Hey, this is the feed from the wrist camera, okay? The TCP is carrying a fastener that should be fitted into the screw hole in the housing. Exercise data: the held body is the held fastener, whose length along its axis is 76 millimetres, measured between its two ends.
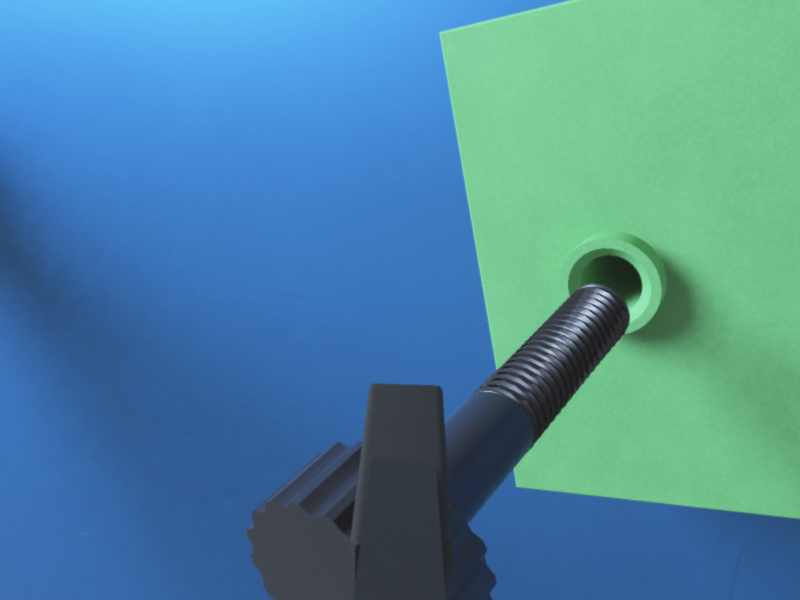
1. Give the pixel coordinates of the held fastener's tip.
(600,311)

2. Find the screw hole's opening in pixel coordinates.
(608,287)

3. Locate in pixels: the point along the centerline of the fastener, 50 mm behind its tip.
(456,471)

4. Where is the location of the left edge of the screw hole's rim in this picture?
(577,282)

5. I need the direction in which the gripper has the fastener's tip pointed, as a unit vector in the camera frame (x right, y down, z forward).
[0.59, -0.44, 0.68]

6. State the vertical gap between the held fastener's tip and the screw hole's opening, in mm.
12.2 mm

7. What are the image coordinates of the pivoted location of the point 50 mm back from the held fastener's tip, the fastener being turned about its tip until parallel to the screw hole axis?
(500,442)

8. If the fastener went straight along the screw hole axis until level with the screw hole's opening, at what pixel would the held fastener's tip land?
(616,290)

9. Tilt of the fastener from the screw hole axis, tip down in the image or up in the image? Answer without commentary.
up

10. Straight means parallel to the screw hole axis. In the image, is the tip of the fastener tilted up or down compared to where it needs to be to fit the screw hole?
up

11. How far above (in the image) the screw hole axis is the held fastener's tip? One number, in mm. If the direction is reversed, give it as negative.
-0.2

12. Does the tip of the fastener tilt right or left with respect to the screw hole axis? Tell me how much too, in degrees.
right, 8°

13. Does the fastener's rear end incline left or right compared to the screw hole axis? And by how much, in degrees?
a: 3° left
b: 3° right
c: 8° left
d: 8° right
c
